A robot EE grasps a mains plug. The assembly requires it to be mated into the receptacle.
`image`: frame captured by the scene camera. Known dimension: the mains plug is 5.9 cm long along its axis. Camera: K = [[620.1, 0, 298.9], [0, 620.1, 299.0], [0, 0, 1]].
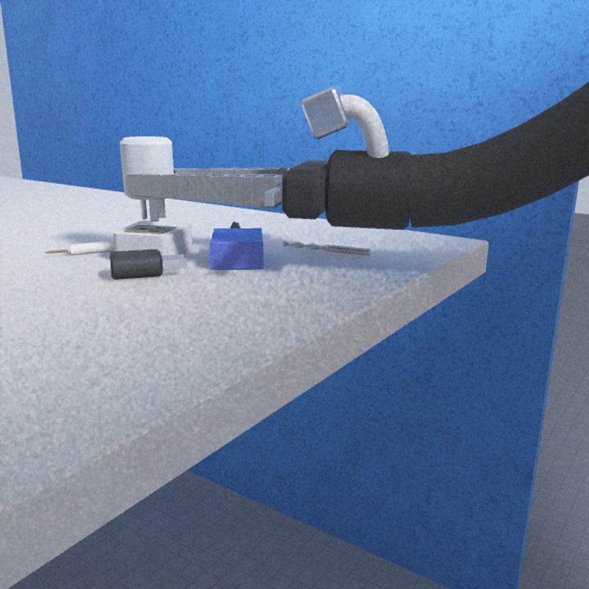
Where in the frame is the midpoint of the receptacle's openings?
[150, 229]

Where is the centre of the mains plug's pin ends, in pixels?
[151, 219]

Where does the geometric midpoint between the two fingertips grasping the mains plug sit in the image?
[138, 181]

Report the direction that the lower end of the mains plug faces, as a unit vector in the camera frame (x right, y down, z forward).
[0.00, 0.94, 0.34]

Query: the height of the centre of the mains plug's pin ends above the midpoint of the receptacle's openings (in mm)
7.0 mm

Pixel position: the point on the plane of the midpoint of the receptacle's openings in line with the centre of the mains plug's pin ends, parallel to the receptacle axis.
[152, 228]

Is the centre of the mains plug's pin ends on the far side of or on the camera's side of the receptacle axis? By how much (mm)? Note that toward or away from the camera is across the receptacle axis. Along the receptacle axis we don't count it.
Hard to tell from this view: probably between 9.0 mm to the camera's side and 7.0 mm to the far side. A closer look or another angle would help.

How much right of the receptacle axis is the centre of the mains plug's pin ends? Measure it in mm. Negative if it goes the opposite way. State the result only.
1.3

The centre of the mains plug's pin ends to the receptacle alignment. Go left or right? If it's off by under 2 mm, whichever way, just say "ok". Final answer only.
ok
